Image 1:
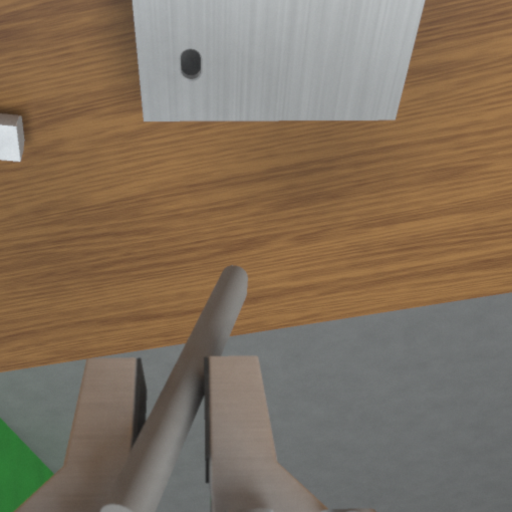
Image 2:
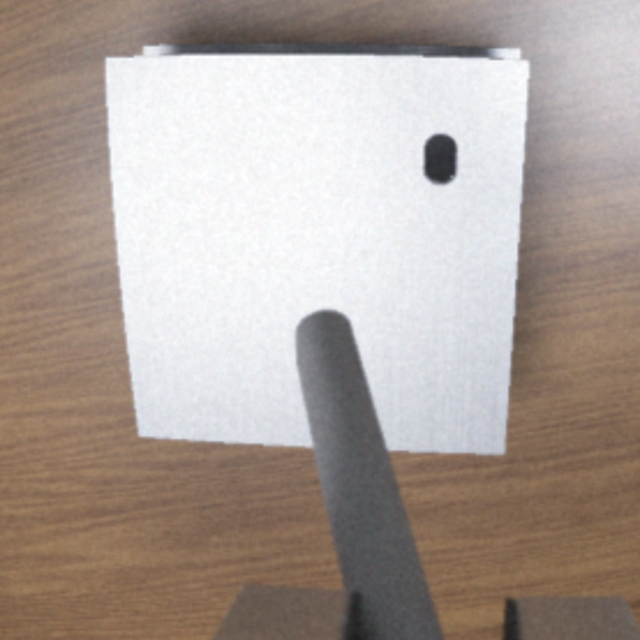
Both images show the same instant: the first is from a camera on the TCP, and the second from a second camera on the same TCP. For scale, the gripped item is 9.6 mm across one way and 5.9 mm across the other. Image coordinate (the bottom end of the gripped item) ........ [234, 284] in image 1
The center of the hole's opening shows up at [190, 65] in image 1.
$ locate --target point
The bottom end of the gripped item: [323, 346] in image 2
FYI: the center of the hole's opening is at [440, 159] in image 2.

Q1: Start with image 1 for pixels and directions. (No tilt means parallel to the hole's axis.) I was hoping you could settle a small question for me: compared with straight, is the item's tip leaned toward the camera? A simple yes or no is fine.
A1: No
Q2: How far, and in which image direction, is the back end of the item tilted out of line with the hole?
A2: 16° to the left
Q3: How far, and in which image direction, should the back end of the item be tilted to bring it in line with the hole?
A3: 16° to the right
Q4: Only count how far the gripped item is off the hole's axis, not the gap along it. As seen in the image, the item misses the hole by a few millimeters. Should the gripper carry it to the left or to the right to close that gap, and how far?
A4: To the left, 9.9 mm
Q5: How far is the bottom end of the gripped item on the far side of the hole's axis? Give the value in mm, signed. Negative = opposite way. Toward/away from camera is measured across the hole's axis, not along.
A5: 0.5
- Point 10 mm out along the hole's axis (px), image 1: [190, 83]
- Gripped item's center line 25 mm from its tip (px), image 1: [203, 351]
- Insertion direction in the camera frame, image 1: [-0.03, -0.77, 0.64]
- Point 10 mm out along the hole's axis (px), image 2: [439, 171]
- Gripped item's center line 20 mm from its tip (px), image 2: [361, 497]
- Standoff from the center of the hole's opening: 89.4 mm
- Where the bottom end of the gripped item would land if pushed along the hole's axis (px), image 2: [389, 156]
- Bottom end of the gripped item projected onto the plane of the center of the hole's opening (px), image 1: [223, 66]
